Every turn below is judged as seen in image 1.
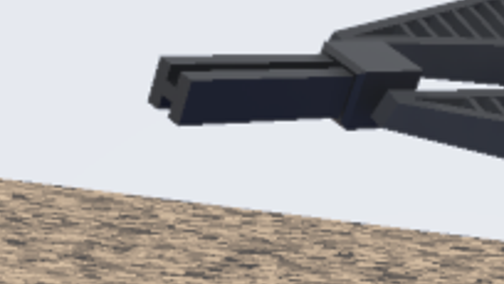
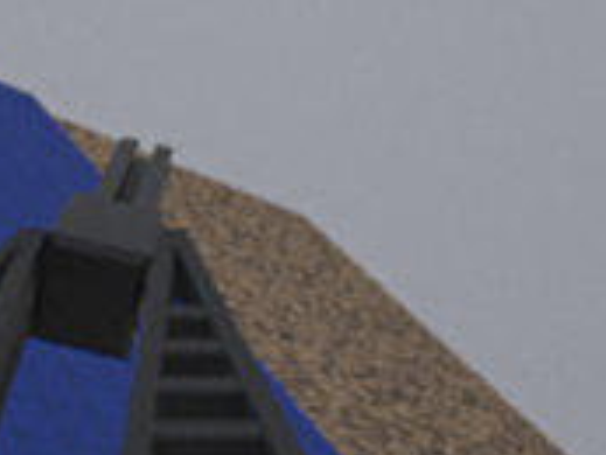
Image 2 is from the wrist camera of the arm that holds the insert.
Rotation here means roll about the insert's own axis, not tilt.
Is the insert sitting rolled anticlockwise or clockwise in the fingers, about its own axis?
Anticlockwise
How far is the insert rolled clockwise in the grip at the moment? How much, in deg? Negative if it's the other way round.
-12.3
